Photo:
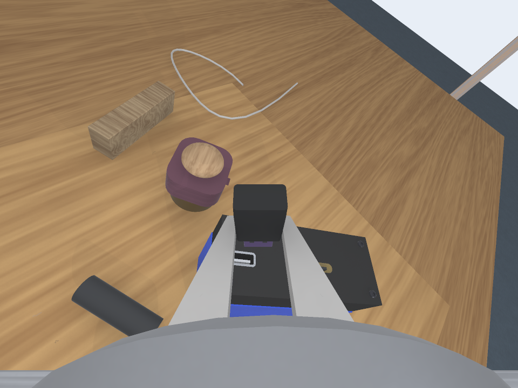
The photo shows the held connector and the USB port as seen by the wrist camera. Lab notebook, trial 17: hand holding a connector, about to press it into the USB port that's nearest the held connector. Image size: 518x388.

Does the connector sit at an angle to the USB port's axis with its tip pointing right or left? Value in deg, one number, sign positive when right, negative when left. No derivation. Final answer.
+19
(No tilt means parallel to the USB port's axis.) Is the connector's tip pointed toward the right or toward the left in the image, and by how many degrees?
Toward the right, 19°
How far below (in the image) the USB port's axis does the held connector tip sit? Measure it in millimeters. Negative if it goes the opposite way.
-0.1
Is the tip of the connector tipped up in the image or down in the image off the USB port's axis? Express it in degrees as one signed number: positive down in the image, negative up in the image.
+1
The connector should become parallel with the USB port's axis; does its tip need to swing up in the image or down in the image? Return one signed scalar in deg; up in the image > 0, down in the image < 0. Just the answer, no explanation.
+1
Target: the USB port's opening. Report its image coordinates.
(241, 258)
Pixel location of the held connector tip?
(258, 242)
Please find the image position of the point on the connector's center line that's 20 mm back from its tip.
(259, 221)
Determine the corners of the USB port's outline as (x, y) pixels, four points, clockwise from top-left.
(229, 252), (253, 254), (253, 264), (229, 262)
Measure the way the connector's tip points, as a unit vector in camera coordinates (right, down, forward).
[0.00, 0.54, 0.84]
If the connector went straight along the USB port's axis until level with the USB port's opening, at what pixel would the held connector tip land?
(241, 258)
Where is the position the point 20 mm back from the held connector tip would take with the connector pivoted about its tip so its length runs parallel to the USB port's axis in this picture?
(276, 223)
